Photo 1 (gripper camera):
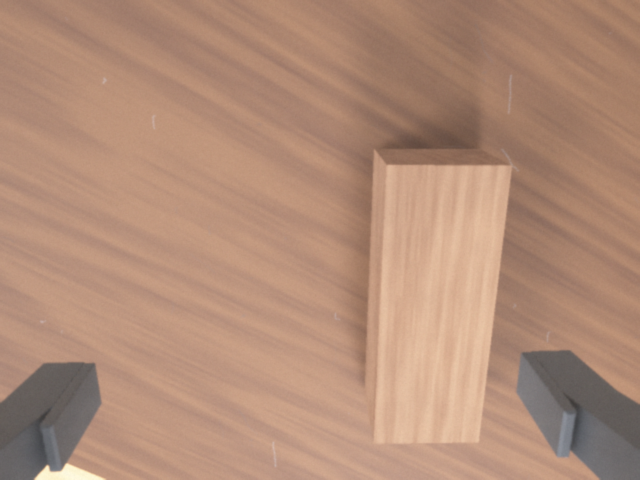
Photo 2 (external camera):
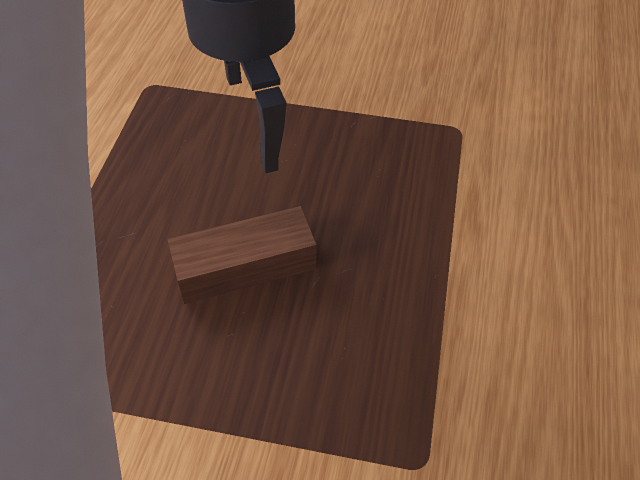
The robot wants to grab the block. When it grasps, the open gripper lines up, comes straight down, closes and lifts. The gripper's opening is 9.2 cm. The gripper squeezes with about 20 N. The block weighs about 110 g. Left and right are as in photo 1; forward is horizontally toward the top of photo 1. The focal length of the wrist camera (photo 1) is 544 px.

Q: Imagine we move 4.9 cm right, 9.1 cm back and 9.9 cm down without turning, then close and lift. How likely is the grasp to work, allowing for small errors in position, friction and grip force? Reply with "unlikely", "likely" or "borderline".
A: borderline

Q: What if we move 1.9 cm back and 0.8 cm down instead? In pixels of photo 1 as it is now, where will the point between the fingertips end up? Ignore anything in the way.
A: (310, 425)

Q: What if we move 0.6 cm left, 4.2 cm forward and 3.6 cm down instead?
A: (285, 160)

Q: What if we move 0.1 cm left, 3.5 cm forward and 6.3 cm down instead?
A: (303, 164)

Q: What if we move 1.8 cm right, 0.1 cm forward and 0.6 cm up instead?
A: (398, 387)

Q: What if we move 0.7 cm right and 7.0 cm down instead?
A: (329, 262)

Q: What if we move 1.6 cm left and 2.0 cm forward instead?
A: (233, 296)

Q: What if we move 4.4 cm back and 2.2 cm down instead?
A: (310, 469)
